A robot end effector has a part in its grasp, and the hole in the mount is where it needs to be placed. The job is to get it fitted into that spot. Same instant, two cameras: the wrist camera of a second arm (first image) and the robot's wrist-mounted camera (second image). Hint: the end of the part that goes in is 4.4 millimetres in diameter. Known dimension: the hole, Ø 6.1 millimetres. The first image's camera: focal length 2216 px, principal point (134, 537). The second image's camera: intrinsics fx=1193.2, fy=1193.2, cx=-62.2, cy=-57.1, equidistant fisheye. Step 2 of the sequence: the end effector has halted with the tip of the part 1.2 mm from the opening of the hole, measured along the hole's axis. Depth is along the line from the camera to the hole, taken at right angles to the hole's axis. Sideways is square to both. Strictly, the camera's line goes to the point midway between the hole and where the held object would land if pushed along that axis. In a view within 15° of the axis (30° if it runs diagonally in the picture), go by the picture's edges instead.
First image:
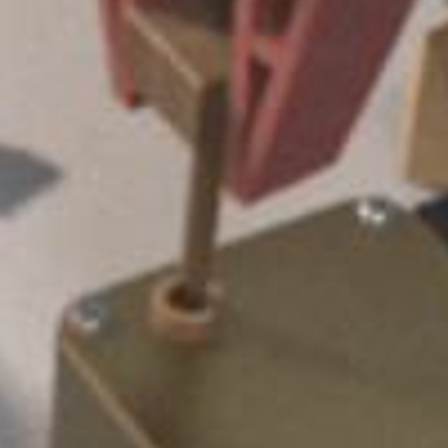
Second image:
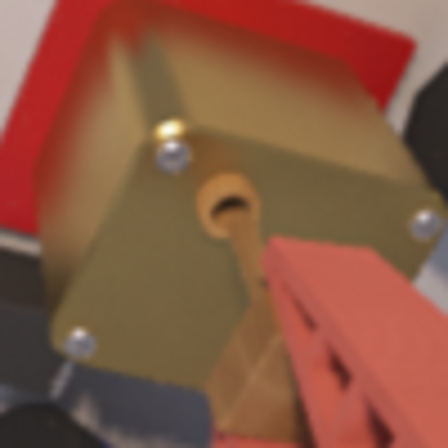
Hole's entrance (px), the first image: (188, 298)
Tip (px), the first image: (194, 288)
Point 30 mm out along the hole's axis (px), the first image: (209, 111)
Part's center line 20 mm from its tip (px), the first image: (207, 167)
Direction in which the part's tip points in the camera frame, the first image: [-0.06, 0.65, 0.76]
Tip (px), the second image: (237, 217)
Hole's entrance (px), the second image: (230, 212)
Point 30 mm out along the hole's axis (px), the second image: (278, 336)
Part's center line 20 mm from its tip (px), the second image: (268, 296)
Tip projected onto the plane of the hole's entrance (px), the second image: (235, 213)
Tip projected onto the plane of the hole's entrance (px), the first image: (193, 295)
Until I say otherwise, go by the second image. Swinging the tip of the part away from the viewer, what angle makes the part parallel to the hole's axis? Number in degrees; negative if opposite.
0
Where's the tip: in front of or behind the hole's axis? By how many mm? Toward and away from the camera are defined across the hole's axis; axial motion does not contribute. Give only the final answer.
Behind, 0.5 mm
